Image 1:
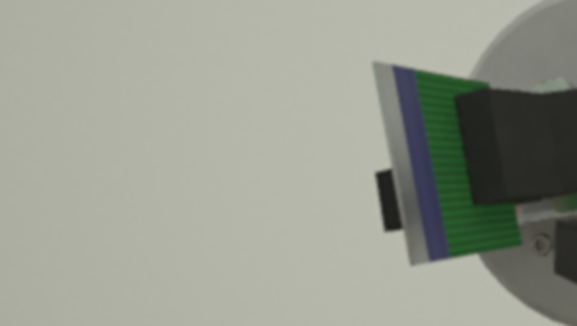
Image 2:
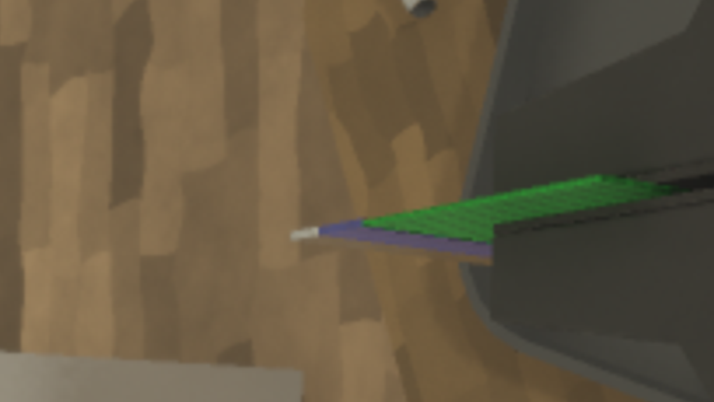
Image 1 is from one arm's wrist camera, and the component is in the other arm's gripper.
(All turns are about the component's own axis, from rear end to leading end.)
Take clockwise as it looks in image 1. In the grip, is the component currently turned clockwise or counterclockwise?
counterclockwise
